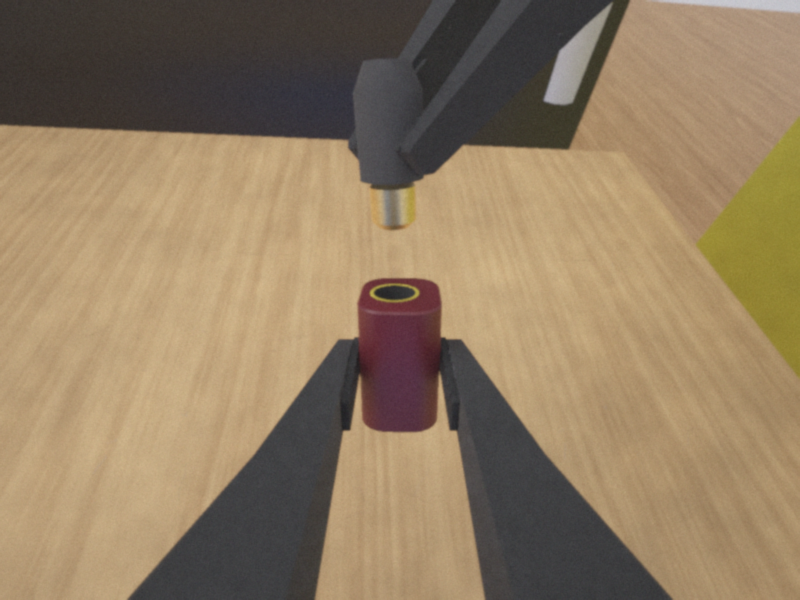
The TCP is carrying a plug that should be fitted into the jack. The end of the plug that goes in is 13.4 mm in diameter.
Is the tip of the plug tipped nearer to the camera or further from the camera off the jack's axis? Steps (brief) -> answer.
If it were straight, the plug would be seen about 78° from end-on
It's seen about 74° from end-on
Its rear end leans 78 - 74 = 4° nearer to the camera, so its tip points further from the camera
So: further

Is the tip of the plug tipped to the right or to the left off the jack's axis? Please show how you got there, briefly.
Tip at [394, 225]
30 mm back along its center line: [389, 118]
If it were straight, that would be at [393, 118]
The difference has a component of 4.6 px to the left
At about 3.64 px/mm, that's 4.6 / 3.64 = 1.3 mm
Its rear end leans asin(1.3 / 30) = 2° that way, so its tip points to the right
So: right

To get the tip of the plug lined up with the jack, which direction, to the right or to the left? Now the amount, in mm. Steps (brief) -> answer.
Tip at [394, 225], jack at [394, 292]
Gap along the axis ≈ 21.7 mm
Pushed straight in, it lands at [394, 292]
Its miss has a component of 0.1 px to the right
Scale that way ≈ 3.09 px/mm
Offset = 0.1 / 3.09 = 0.0 mm
So: 0.0 mm
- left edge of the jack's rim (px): [373, 292]
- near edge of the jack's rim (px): [394, 300]
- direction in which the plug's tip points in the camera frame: [0.04, 0.90, 0.43]
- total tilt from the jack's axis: 4 deg
